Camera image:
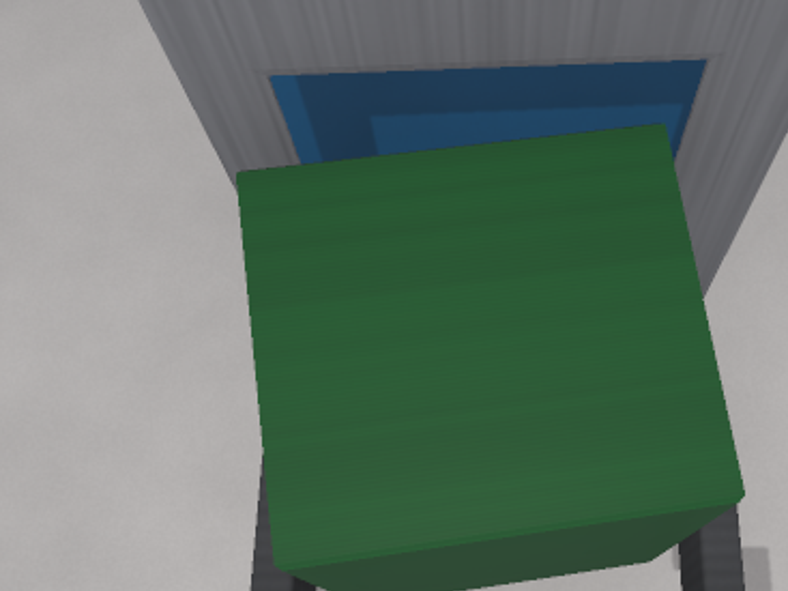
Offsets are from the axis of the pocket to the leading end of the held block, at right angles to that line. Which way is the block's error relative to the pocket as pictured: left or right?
Left

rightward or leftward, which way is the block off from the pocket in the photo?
leftward

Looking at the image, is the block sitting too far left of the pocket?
Yes

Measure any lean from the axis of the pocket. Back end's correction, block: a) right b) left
b

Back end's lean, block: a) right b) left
a

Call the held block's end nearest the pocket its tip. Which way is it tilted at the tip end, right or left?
left

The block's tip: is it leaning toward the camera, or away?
toward

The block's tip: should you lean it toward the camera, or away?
away

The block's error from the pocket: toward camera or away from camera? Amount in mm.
Away from camera, 3.6 mm.

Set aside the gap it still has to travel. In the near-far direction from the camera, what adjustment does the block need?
Move it nearer the camera.
